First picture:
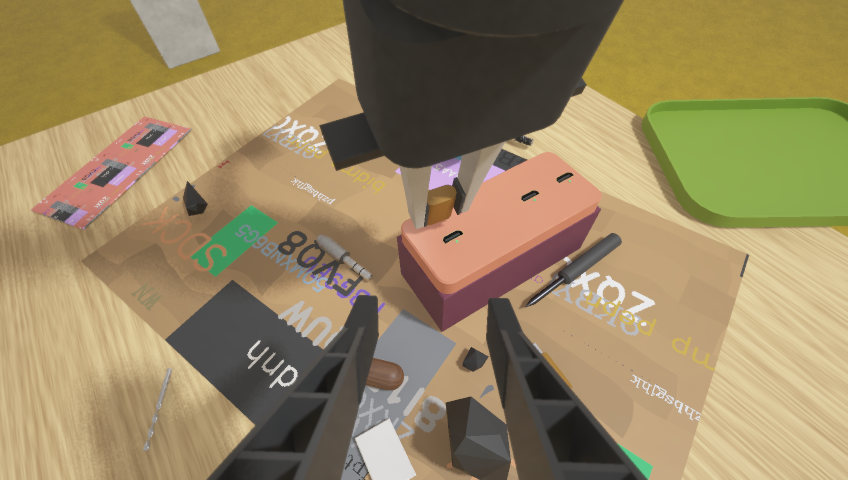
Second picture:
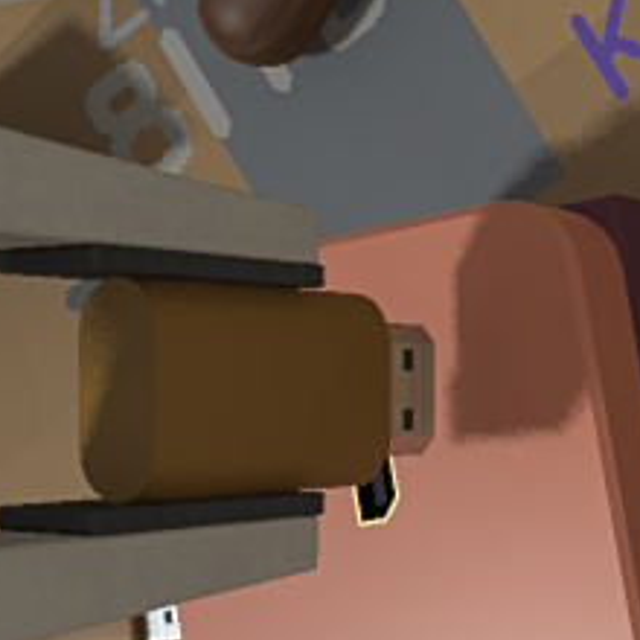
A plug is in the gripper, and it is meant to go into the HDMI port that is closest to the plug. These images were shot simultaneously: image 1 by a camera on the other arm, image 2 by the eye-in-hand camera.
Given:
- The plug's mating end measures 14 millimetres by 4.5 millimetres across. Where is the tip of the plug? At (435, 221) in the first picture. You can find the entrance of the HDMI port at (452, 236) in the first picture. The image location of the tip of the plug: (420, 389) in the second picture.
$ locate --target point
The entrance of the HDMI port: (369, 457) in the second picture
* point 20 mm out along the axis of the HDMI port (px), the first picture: (453, 216)
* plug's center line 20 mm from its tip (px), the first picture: (437, 207)
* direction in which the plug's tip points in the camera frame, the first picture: [-0.04, 0.36, 0.93]
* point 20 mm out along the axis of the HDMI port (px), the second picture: (259, 472)
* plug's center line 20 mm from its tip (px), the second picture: (268, 389)
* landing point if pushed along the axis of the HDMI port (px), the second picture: (452, 387)
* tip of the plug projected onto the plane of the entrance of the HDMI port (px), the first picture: (434, 228)

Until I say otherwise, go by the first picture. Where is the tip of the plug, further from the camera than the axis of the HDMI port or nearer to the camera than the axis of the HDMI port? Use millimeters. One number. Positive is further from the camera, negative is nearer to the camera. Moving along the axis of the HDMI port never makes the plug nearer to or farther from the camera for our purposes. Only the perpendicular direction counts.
6

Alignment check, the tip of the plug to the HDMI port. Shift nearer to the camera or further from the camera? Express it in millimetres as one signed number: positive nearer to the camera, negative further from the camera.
6

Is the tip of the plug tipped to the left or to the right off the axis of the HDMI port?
left

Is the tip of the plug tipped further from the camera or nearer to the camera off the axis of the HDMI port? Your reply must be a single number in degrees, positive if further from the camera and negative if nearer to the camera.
13

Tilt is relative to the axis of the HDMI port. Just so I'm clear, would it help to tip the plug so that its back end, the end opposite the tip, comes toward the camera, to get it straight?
No

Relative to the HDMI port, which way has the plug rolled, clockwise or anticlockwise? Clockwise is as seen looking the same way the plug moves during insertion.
clockwise

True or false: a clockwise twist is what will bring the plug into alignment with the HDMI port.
False
